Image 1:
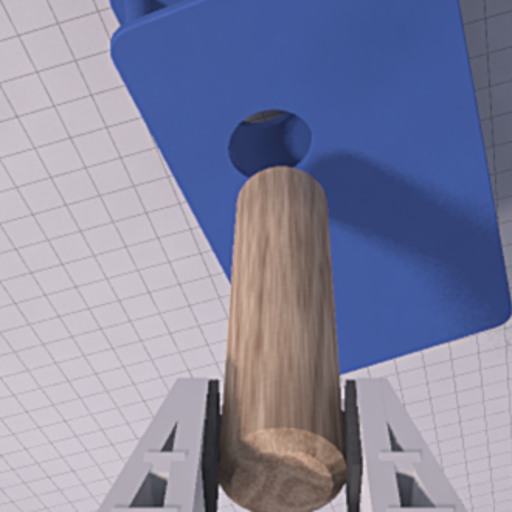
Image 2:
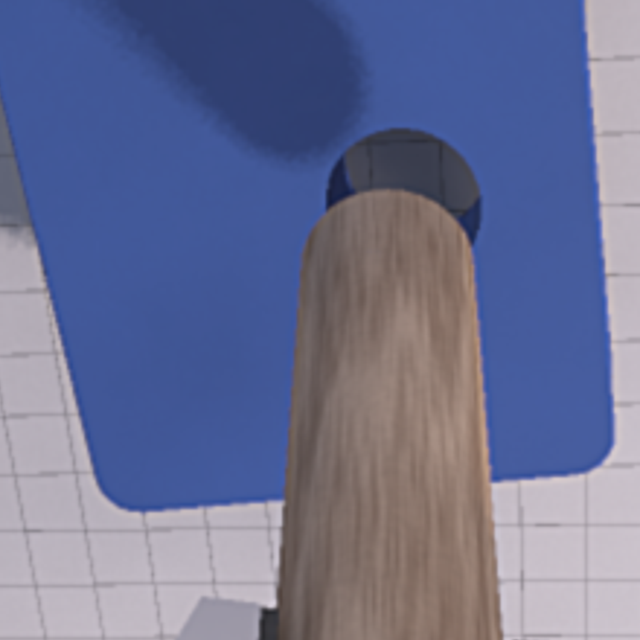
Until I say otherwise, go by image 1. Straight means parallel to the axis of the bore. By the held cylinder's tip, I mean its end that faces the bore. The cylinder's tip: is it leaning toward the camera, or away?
away

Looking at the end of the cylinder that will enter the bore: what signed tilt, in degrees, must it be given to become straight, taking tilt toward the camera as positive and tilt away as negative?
10.5°

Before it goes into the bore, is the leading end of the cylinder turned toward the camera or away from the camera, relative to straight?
away

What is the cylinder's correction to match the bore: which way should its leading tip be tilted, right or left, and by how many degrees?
Left, 5.7 degrees

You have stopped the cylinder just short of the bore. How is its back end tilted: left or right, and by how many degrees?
Left, 5.7°
